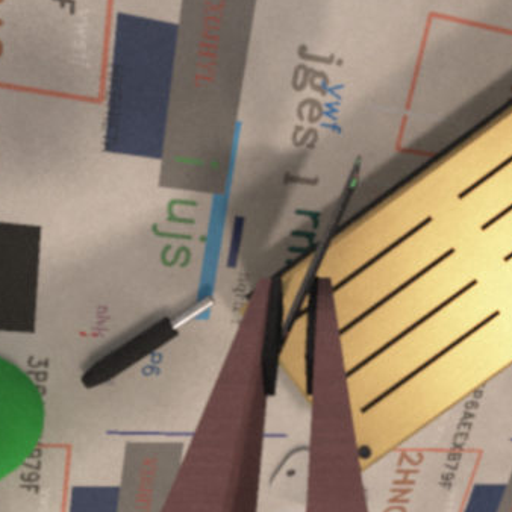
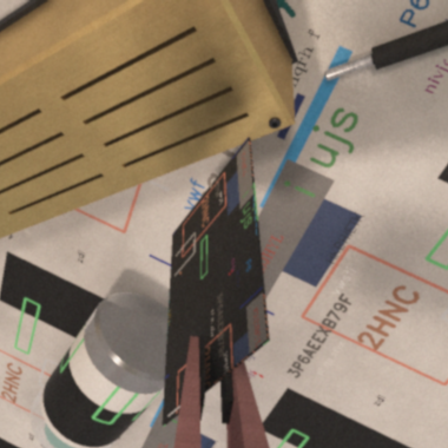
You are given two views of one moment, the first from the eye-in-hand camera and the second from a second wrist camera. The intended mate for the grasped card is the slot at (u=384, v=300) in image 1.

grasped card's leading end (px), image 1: (322, 238)
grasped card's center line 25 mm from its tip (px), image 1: (317, 254)
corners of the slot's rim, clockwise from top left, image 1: (315, 347), (451, 247), (454, 252), (318, 352)
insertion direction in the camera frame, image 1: [0.00, -0.07, 1.00]
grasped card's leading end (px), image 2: (208, 189)
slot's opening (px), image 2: (163, 118)
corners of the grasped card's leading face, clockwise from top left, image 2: (245, 139), (248, 140), (176, 232), (174, 231)
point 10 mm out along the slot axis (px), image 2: (161, 137)
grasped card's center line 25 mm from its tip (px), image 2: (208, 235)
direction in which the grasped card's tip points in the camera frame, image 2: [0.05, -0.75, 0.66]
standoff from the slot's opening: 13 mm
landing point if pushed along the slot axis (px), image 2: (209, 164)
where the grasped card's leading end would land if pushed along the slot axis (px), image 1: (323, 237)
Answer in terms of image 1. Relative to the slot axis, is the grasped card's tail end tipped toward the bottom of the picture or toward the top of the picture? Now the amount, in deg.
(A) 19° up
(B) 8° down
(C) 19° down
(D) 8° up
B
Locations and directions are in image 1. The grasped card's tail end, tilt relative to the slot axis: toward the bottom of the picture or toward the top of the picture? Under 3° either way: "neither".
down
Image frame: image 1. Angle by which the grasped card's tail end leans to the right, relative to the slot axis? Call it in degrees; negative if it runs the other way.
-2
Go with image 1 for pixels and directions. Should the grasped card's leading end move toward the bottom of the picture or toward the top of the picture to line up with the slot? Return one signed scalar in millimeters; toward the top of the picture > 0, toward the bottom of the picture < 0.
-20
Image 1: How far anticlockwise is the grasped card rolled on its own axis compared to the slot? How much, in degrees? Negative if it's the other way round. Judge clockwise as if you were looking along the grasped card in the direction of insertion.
29
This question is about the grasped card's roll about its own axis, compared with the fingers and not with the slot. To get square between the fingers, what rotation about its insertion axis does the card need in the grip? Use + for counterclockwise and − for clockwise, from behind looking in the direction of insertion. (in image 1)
25°
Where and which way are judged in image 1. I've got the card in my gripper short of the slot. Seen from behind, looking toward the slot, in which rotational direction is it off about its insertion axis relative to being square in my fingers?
Clockwise
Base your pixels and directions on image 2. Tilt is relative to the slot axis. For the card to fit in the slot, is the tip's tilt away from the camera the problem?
Yes
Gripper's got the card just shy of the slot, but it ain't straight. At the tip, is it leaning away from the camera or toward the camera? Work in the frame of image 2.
Away
